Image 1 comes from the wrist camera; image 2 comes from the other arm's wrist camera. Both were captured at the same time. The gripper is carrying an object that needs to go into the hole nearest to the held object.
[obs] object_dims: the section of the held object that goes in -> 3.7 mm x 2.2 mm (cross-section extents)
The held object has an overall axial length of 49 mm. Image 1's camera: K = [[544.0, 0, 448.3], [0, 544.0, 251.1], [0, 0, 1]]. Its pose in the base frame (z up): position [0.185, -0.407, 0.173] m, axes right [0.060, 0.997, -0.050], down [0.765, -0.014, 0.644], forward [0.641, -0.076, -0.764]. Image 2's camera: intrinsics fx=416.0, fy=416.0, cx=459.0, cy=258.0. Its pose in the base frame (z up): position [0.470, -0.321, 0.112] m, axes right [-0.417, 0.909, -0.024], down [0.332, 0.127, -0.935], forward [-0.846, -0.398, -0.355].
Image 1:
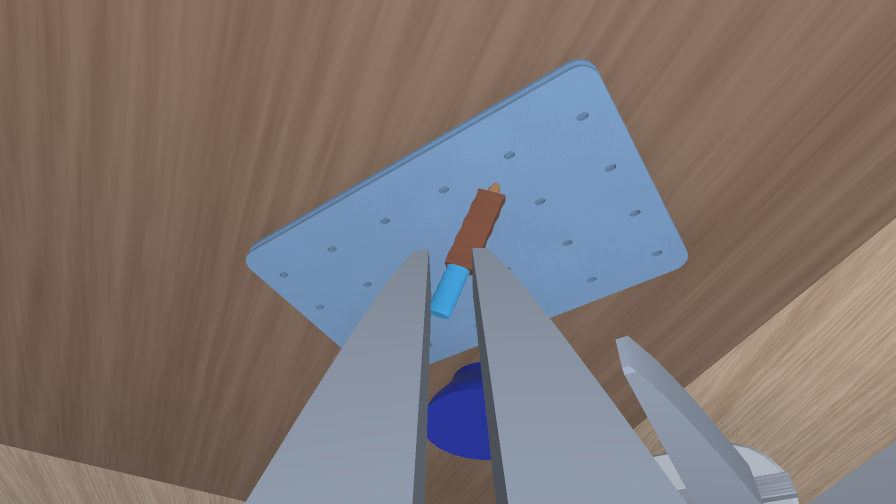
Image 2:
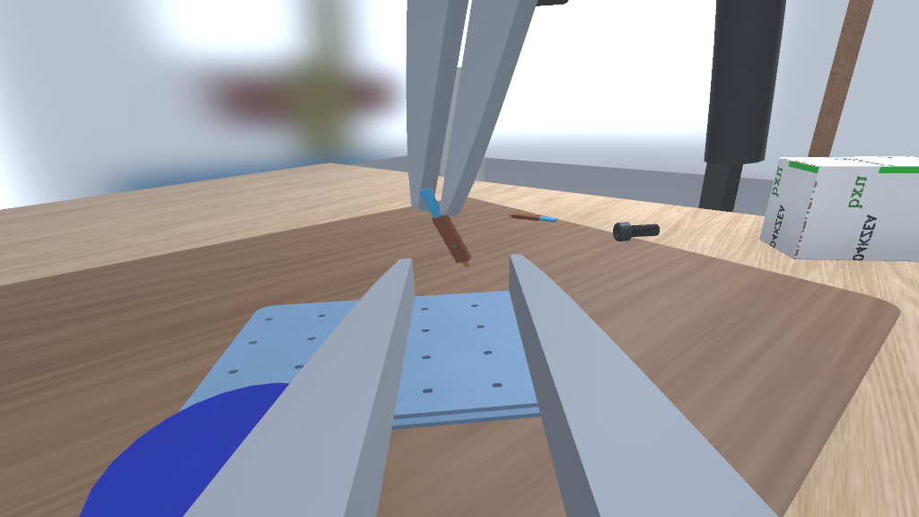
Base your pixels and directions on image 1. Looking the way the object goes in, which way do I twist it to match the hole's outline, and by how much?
Counterclockwise, 32°

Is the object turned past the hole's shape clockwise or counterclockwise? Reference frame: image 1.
clockwise

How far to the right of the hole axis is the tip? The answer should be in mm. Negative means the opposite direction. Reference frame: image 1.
-4.5

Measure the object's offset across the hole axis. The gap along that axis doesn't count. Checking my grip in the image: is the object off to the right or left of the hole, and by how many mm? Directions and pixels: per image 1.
Left, 4.5 mm

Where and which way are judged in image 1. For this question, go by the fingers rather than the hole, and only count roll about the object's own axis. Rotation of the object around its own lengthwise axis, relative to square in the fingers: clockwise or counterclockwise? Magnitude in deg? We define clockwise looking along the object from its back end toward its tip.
counterclockwise, 4 degrees

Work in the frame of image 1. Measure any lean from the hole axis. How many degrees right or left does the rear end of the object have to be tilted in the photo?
21° right.

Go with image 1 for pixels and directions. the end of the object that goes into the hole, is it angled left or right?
right

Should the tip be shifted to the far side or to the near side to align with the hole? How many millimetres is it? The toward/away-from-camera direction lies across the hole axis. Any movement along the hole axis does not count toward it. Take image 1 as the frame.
far side, 2.5 mm

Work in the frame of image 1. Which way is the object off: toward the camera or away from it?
Toward the camera, 2.5 mm.

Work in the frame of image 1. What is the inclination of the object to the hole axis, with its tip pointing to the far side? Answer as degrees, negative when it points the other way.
-16

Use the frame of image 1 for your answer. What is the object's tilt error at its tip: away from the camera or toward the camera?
The tip is off by 16° toward the camera.
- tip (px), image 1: [497, 184]
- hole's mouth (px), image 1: [509, 155]
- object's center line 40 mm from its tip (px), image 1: [449, 288]
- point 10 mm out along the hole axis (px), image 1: [510, 170]
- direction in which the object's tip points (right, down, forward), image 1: [0.37, -0.79, 0.48]
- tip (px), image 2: [467, 266]
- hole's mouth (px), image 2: [474, 305]
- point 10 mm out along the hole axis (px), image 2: [474, 289]
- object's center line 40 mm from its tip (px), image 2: [432, 204]
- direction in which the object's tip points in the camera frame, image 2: [0.45, 0.79, 0.41]
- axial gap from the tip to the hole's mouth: 21.5 mm
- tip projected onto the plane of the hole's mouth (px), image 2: [468, 302]
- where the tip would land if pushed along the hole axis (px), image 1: [495, 149]
